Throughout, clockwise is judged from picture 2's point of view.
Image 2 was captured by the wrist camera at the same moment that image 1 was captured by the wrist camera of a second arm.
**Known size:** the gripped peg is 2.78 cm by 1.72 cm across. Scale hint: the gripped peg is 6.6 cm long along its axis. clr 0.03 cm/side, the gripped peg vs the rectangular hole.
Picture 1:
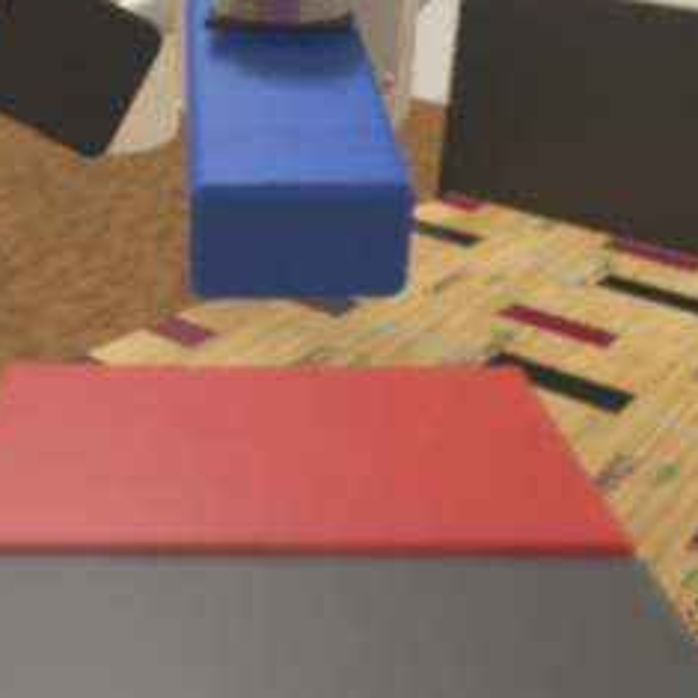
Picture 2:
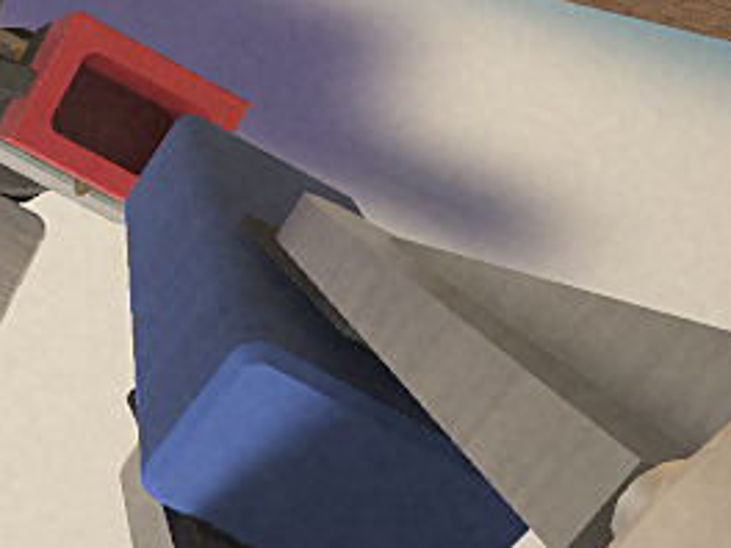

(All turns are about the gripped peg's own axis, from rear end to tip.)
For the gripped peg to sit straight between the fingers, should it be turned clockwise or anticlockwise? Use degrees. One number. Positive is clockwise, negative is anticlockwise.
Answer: 0

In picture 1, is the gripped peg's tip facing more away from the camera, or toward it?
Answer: Toward
